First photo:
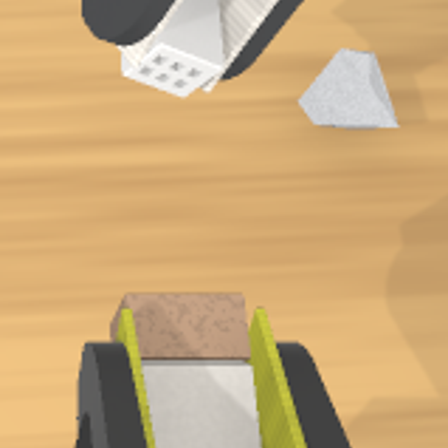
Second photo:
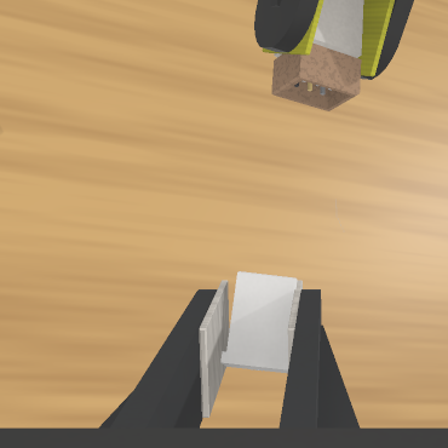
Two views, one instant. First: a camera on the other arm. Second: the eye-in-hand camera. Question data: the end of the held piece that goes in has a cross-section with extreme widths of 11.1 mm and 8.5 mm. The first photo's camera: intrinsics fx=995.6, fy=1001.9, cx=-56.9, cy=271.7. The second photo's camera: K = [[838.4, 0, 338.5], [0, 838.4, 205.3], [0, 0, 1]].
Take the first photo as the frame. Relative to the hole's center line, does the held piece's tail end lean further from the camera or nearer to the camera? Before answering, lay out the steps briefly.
Leading end at (172, 73)
10 mm back along its center line: (169, 14)
If it were straight, that would be at (167, 12)
The difference has a component of 2.3 px further from the camera
At about 4.07 px/mm, that's 2.3 / 4.07 = 0.6 mm
Its tail end leans asin(0.6 / 10) = 3° that way, so its leading end points nearer to the camera
Answer: further
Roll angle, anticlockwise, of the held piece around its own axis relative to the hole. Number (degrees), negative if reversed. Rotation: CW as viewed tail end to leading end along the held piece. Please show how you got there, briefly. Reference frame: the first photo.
Across its leading end, its midline runs from (141, 61) to (203, 85)
Matched to the hole, that would run from (133, 72) to (212, 74)
So it's rolled about 28° anticlockwise
Answer: 28
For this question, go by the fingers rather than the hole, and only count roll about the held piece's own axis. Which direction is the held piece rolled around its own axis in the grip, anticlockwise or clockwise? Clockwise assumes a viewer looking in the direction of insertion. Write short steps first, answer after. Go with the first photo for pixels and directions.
Across its leading end, its midline runs from (141, 61) to (203, 85)
Square in the fingers, that would run from (143, 59) to (201, 86)
So it's rolled about 5° clockwise
Answer: clockwise
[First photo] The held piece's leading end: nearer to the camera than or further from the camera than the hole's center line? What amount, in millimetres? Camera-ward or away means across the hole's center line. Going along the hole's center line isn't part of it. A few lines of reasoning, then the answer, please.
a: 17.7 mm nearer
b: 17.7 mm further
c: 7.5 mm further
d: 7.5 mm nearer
The first photo: leading end at (172, 73), hole at (173, 307)
The second photo: leading end at (267, 278), hole at (315, 95)
Let g be the gap along the axis, d the offset away from the first photo's camera, and s the offset to the right in the first photo
s ≈ 2.5 mm
In the first photo it looks 32.3 mm out along the axis: 0.95 g - 0.31 d = 32.3
In the second photo it looks -7.0 mm across the axis (right is positive): -0.7 d - 0.71 s = -7.0
Solving: g = 36.4 mm, d = 7.5 mm
Answer: c
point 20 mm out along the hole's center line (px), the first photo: (160, 157)
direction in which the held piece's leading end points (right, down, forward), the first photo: [-0.04, 0.92, -0.40]
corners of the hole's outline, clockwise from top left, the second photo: (279, 95), (301, 80), (351, 95), (327, 109)
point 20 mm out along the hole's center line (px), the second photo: (309, 192)
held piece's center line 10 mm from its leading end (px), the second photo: (260, 331)
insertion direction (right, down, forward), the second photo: [0.04, -0.96, 0.28]
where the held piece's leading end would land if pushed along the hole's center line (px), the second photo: (279, 100)
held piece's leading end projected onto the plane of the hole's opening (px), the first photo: (196, 324)
